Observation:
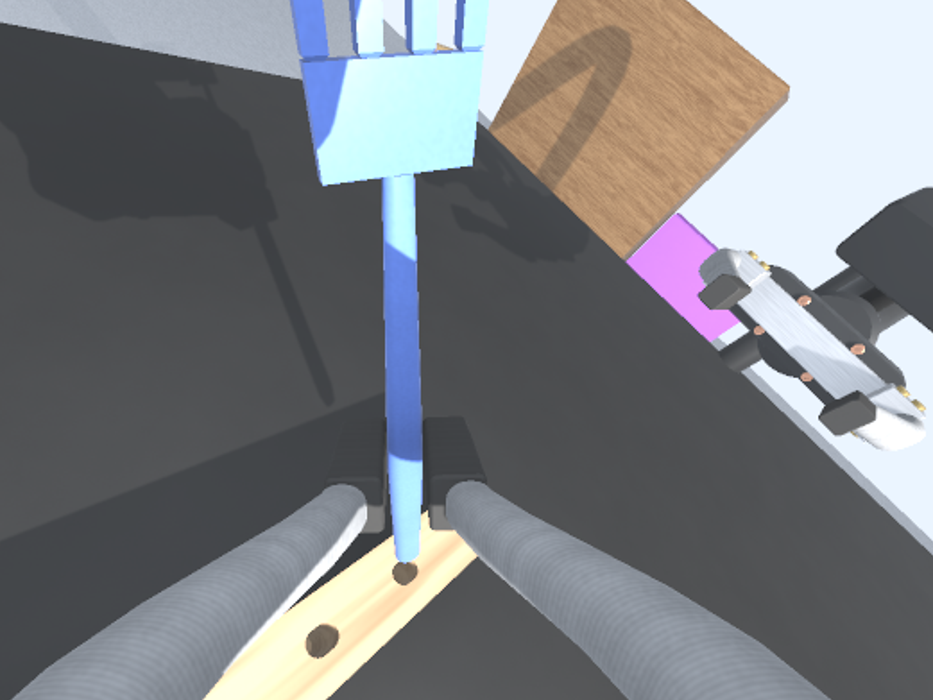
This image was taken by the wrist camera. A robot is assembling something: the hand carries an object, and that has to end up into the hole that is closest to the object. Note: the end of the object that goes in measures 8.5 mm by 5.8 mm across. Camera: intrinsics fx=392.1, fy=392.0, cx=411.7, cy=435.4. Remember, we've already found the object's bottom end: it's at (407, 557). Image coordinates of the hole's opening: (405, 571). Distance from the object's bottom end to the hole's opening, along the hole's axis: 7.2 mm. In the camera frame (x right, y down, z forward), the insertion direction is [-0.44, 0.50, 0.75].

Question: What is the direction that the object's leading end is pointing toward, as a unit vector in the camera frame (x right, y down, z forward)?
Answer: [0.00, 0.63, 0.78]
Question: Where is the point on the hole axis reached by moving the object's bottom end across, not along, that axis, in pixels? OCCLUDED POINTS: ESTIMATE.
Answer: (414, 566)
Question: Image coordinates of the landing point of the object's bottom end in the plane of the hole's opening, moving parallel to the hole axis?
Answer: (399, 562)
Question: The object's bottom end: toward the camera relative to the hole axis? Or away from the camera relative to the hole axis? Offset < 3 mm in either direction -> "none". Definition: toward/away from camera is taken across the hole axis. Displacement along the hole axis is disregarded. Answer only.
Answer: none
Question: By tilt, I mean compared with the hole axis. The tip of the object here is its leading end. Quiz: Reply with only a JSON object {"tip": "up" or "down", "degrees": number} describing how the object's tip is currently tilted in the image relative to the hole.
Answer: {"tip": "down", "degrees": 18}
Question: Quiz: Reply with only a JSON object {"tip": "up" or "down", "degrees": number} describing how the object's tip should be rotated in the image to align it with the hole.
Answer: {"tip": "up", "degrees": 18}
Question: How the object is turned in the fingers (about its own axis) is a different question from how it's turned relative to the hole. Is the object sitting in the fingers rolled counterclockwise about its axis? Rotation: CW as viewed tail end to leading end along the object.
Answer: Yes
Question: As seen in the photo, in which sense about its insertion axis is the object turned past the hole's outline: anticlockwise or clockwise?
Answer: clockwise
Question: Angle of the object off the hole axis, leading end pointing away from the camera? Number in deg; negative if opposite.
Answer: 19
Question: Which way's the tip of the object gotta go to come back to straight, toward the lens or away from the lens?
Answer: Toward
